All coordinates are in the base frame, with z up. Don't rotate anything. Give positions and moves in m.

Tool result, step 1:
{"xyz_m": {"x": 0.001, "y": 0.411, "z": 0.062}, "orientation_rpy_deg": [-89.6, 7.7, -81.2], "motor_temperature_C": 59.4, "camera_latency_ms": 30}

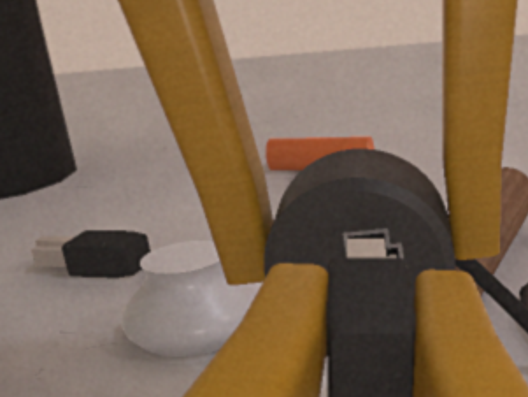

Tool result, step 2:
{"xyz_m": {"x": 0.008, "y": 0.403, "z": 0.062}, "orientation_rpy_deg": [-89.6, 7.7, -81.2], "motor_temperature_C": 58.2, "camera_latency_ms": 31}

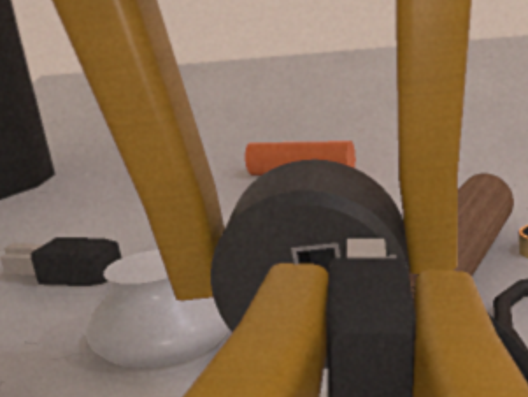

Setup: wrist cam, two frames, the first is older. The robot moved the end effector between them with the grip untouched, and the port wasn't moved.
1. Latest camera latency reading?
31 ms
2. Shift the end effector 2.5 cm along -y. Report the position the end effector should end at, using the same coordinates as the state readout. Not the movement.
{"x": 0.008, "y": 0.378, "z": 0.062}
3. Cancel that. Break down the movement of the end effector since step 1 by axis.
{"x": 0.007, "y": -0.008, "z": 0.000}
